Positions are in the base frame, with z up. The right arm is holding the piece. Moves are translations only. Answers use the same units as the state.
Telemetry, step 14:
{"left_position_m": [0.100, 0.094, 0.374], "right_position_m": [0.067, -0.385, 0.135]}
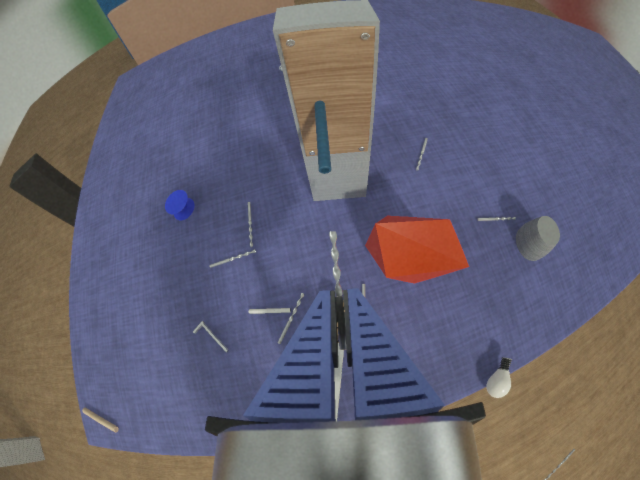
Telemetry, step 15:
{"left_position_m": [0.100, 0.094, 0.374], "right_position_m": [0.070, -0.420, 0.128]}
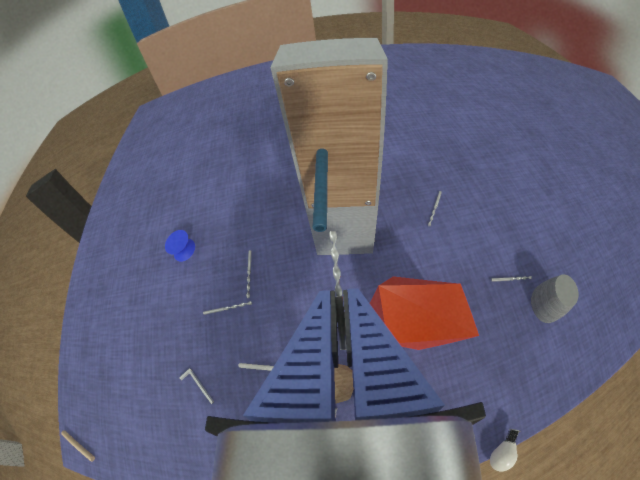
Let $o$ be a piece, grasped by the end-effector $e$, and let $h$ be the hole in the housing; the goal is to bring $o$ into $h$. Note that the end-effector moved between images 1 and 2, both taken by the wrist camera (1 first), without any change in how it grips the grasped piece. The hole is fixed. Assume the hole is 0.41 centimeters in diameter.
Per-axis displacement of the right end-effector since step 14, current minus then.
[0.003, -0.035, -0.007]
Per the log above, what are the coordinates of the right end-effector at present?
[0.070, -0.420, 0.128]
